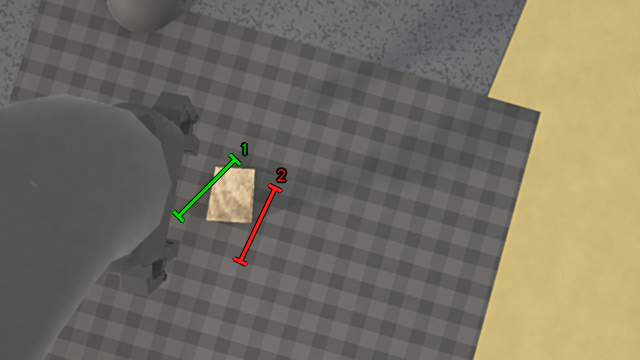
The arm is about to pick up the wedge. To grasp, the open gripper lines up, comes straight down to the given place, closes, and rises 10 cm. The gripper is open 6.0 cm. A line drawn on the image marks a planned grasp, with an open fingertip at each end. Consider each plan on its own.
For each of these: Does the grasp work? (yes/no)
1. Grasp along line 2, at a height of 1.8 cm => no
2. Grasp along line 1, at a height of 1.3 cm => no
